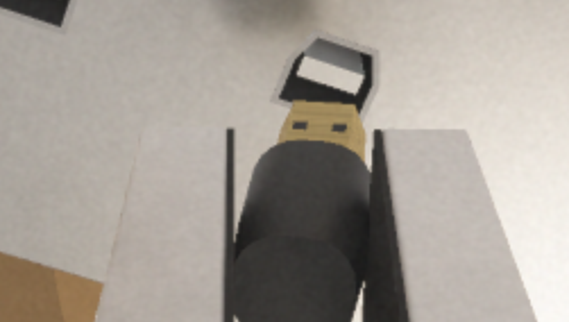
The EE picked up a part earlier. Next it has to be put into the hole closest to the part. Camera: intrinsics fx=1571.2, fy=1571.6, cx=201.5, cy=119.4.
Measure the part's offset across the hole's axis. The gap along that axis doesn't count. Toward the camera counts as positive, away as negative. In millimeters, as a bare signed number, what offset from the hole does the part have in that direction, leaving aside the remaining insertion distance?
-1.0
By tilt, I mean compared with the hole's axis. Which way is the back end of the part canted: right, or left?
It's canted left.
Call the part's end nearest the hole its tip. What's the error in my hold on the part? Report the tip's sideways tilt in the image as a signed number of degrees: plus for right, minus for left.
7°
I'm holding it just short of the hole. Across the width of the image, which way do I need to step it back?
To the right.
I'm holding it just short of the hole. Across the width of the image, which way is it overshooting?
To the left.
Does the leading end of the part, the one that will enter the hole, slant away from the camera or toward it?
away
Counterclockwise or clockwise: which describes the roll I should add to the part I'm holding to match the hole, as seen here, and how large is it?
Clockwise, 20°.
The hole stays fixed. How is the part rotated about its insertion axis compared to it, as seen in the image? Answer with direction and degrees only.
counterclockwise 20 degrees
